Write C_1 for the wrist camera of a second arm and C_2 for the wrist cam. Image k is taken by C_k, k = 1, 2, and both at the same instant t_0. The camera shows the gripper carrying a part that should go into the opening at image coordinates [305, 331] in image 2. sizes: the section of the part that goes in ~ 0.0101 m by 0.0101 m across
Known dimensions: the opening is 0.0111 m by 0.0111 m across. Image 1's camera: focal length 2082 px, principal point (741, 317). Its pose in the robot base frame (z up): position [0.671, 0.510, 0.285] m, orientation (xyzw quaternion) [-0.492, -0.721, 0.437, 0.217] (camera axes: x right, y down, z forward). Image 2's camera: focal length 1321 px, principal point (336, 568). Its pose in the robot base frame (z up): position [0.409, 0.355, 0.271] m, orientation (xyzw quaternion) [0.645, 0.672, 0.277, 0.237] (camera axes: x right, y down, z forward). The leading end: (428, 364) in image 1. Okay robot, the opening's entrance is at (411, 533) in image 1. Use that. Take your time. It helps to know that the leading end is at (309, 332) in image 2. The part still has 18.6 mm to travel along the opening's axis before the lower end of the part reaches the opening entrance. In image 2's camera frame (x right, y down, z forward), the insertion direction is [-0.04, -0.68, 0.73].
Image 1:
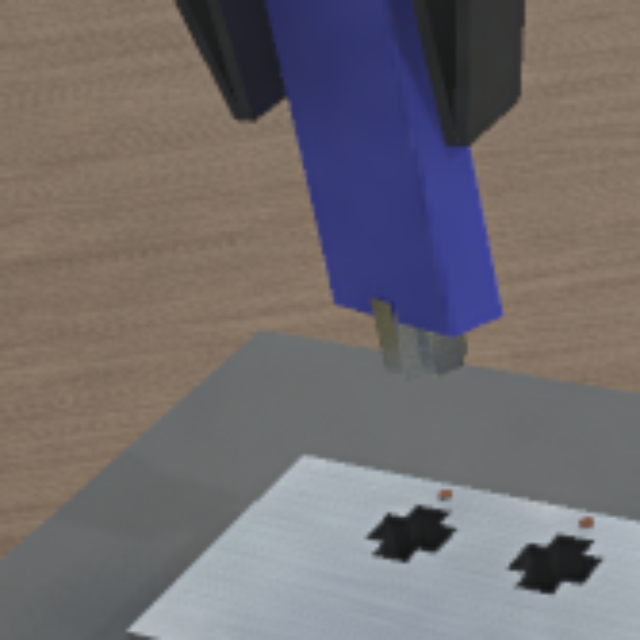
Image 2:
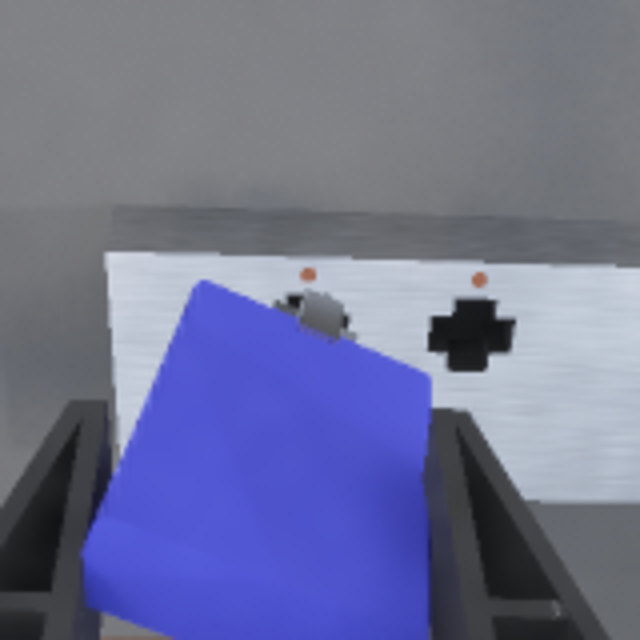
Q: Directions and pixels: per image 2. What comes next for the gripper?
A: Tilt the part's back end 6° to the right and 10° away from the viewer, pivoting on its leading end. Roll it 20° anticlockwise, as seen from its back end. Move the part 0.0117 m away from the viewer. Then push it straight in.

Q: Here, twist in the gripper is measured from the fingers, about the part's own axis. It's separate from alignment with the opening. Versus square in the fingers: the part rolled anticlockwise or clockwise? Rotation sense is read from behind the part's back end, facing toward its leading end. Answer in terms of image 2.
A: Clockwise
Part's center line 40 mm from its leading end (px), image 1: (364, 64)
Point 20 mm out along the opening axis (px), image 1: (379, 406)
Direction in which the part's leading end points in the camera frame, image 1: [0.14, 0.93, 0.34]
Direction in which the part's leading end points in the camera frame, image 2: [0.06, -0.54, 0.84]
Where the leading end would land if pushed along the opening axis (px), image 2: (305, 250)
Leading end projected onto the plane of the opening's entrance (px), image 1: (455, 480)
